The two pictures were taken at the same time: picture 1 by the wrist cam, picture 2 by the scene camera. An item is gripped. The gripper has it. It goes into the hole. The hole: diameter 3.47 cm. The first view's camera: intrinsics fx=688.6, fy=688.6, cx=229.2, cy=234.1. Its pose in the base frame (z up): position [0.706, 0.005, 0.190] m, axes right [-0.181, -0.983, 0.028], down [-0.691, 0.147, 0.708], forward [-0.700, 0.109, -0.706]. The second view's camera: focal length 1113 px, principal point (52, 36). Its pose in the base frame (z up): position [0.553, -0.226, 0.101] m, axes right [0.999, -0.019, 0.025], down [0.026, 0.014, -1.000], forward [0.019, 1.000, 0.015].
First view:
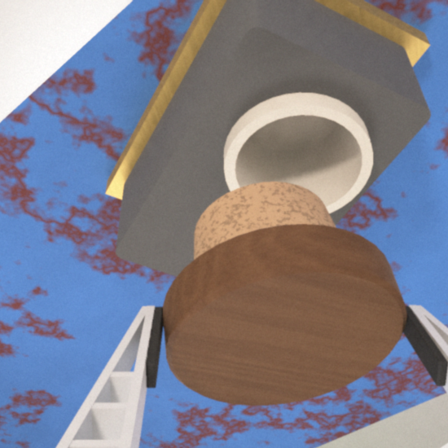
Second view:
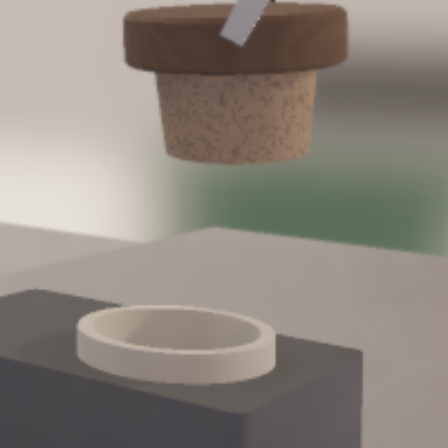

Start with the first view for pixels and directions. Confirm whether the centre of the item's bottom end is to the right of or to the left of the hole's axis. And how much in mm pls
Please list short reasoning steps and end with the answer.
Leading end at (261, 231), hole at (298, 167)
Gap along the axis ≈ 36.1 mm
Pushed straight in, it lands at (253, 134)
Its miss has a component of 40.7 px to the left
Scale that way ≈ 3.76 px/mm
Offset = 40.7 / 3.76 = 10.8 mm
So: left, 10.8 mm
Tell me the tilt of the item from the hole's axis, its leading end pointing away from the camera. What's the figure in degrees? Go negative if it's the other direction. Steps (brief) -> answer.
Leading end at (261, 231)
30 mm back along its center line: (287, 344)
If it were straight, that would be at (271, 341)
The difference has a component of 5.6 px further from the camera
At about 3.06 px/mm, that's 5.6 / 3.06 = 1.8 mm
Its rear end leans asin(1.8 / 30) = 3° that way, so its leading end points nearer to the camera
So: -3
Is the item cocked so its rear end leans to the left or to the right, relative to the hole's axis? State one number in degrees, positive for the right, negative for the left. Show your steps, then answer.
Leading end at (261, 231)
30 mm back along its center line: (287, 344)
If it were straight, that would be at (271, 341)
The difference has a component of 15.7 px to the right
At about 5.16 px/mm, that's 15.7 / 5.16 = 3.0 mm
Its rear end leans asin(3.0 / 30) = 6° that way, so its leading end points to the left
So: 6
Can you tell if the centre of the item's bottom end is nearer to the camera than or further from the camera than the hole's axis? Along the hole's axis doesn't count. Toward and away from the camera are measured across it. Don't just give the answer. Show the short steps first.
The first view: leading end at (261, 231), hole at (298, 167)
The second view: leading end at (236, 150), hole at (175, 327)
Let g be the gap along the axis, d the offset away from the first view's camera, and s the offset to the right in the first view
s ≈ -10.8 mm
In the first view it looks 12.8 mm out along the axis: 0.64 g + 0.76 d + 0.03 s = 12.8
In the second view it looks 38.0 mm out along the axis: 0.97 g - 0.02 d - 0.23 s = 38.0
Solving: g = 36.3 mm, d = -13.3 mm
So: nearer
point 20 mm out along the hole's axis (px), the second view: (178, 230)
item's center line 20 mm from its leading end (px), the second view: (234, 58)
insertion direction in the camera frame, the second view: [-0.03, 1.00, -0.01]
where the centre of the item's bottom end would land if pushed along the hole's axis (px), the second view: (232, 317)
